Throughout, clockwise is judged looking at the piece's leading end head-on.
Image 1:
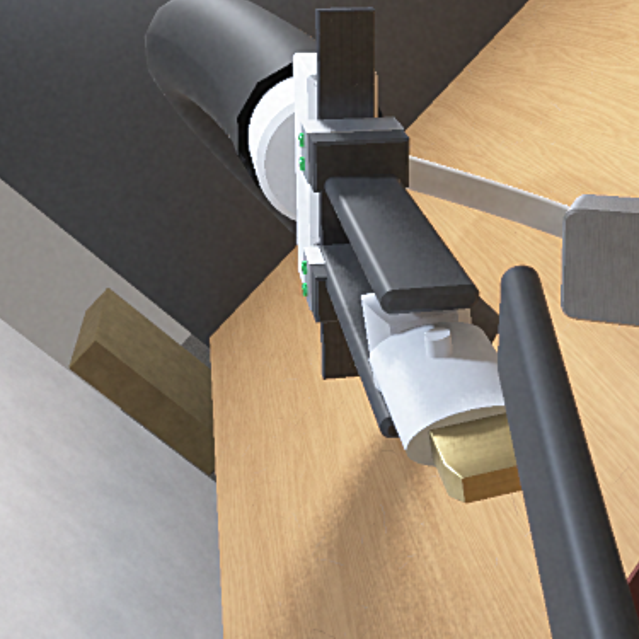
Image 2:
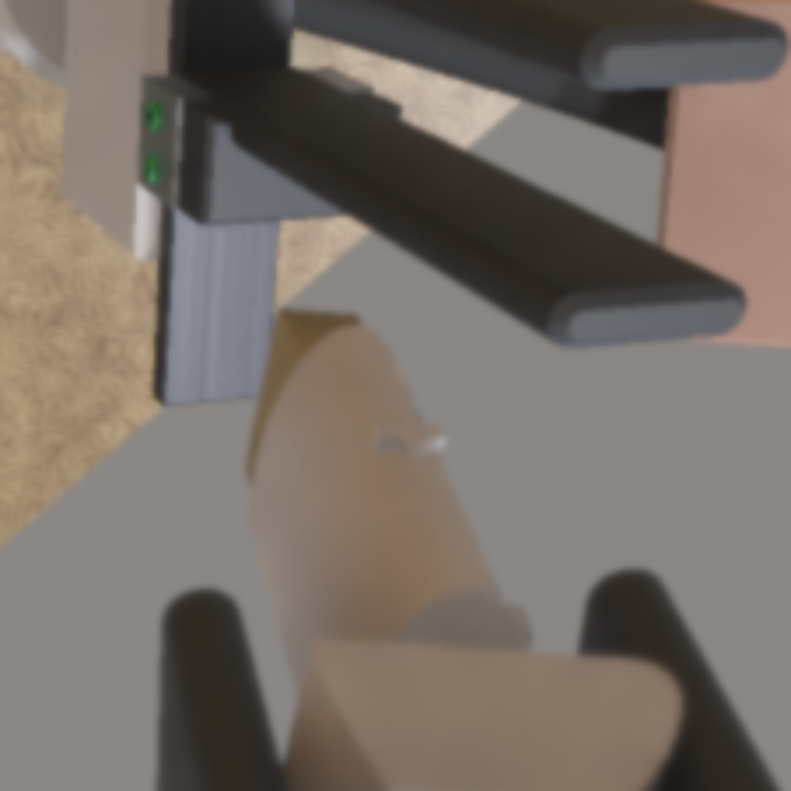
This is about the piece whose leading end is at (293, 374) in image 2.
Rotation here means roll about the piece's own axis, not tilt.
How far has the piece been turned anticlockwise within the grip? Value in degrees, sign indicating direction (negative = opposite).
8
